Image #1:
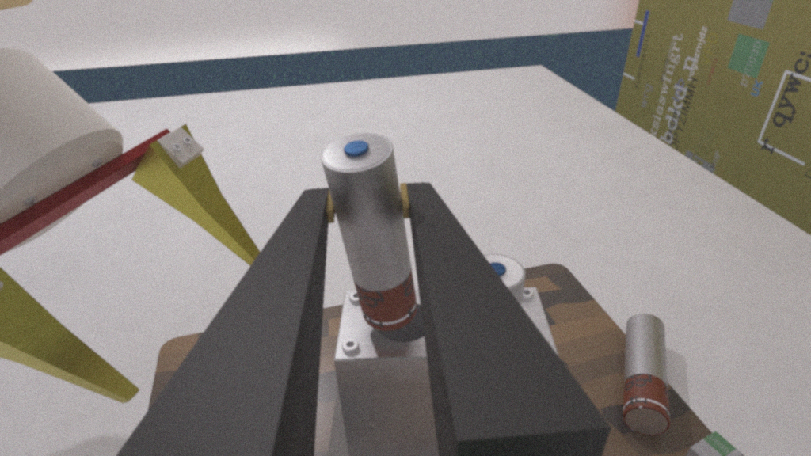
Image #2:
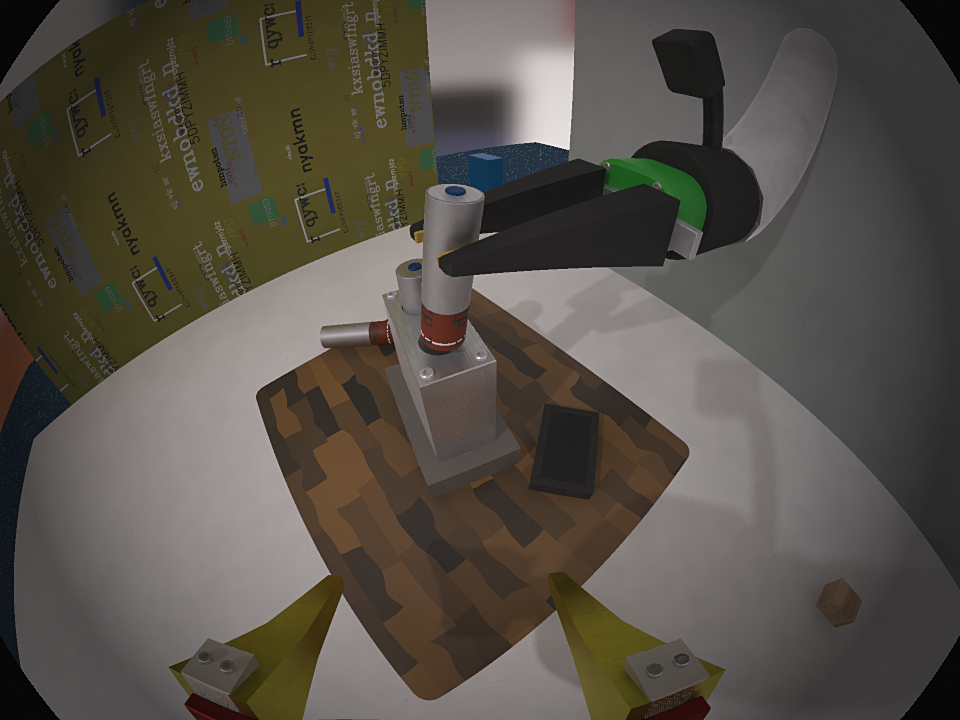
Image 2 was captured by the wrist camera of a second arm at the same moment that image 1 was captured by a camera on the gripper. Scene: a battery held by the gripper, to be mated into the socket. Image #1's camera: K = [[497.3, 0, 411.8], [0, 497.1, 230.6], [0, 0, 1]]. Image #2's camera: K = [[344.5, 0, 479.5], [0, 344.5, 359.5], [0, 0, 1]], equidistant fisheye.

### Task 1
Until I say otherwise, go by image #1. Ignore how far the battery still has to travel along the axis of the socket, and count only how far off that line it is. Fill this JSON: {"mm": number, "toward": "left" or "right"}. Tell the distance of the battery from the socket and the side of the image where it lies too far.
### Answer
{"mm": 5.3, "toward": "left"}

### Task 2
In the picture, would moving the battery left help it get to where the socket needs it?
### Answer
No

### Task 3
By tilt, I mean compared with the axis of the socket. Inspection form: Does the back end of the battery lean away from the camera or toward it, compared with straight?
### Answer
The back end leans 7° toward the camera.

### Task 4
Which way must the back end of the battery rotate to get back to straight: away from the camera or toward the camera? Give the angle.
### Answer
Away from the camera, 7°

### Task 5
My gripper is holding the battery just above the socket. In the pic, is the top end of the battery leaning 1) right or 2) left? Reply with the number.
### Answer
2

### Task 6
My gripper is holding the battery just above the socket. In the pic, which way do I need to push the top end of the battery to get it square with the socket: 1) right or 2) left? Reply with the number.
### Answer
1
